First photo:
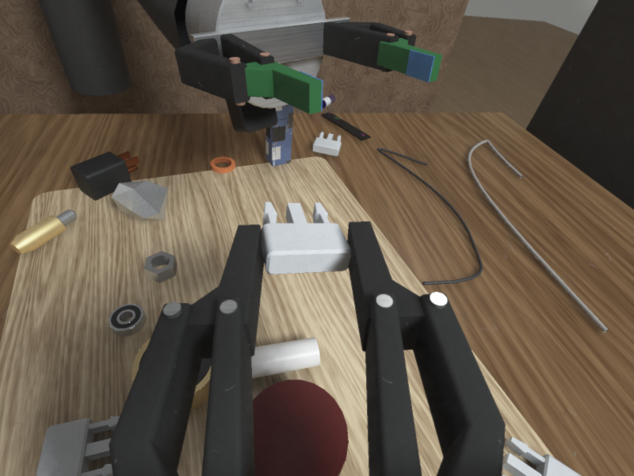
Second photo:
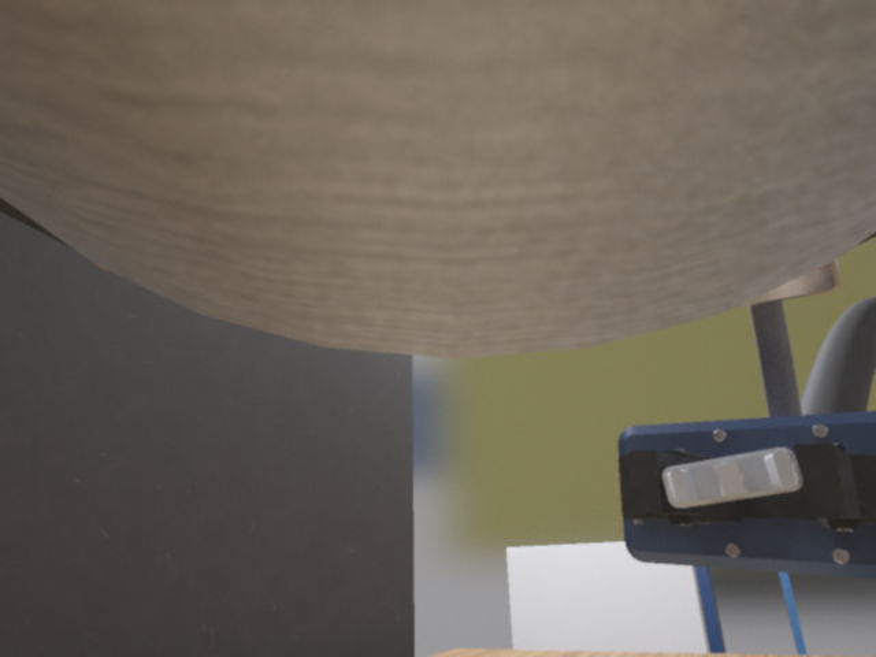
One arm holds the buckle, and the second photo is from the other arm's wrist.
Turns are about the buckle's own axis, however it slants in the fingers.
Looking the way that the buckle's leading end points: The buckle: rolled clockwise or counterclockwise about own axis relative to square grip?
clockwise
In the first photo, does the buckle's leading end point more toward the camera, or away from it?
away
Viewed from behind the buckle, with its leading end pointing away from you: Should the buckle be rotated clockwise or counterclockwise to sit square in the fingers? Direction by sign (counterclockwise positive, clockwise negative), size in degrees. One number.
9
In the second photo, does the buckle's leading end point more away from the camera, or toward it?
toward
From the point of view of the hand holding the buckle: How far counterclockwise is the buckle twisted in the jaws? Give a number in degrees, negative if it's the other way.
-9
